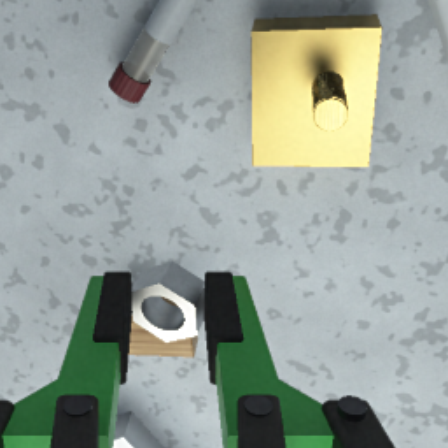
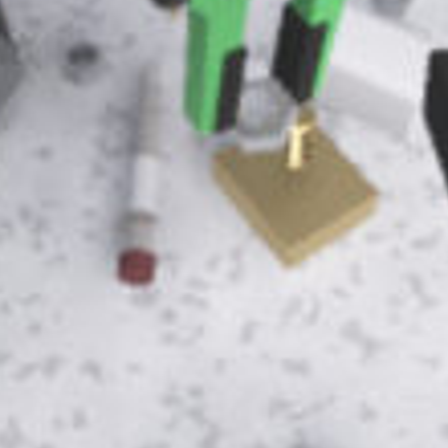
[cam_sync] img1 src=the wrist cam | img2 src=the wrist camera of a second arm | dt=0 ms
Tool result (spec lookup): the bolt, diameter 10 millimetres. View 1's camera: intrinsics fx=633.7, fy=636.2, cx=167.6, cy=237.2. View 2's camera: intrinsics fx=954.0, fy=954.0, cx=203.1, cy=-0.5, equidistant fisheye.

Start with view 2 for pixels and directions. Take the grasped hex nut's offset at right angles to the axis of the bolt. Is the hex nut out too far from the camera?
No

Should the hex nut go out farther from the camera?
Yes

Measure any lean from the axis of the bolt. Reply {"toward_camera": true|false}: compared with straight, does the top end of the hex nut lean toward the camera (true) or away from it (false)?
{"toward_camera": true}

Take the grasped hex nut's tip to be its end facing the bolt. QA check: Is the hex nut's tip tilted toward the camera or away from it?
The tip is tilted 11° away from the camera.

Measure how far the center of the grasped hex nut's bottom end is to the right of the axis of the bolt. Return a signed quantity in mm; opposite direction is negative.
-12

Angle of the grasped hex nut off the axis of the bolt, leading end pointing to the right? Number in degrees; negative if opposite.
5
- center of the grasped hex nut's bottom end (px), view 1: x=175, y=289
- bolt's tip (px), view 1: x=330, y=115
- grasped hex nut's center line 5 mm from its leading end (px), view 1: x=168, y=303
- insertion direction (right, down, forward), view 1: [0.18, -0.53, 0.83]
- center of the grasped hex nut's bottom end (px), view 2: x=260, y=122
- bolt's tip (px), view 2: x=302, y=115
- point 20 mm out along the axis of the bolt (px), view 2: x=307, y=76
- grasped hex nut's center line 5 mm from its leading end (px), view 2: x=259, y=113
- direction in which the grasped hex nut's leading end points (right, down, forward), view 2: [0.12, 0.54, 0.84]
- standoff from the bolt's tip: 52 mm
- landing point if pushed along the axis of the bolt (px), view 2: x=253, y=223
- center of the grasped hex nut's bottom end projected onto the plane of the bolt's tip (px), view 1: x=204, y=189

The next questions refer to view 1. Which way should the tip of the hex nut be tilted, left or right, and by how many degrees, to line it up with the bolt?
Left, 10 degrees

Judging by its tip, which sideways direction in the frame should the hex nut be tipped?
Left
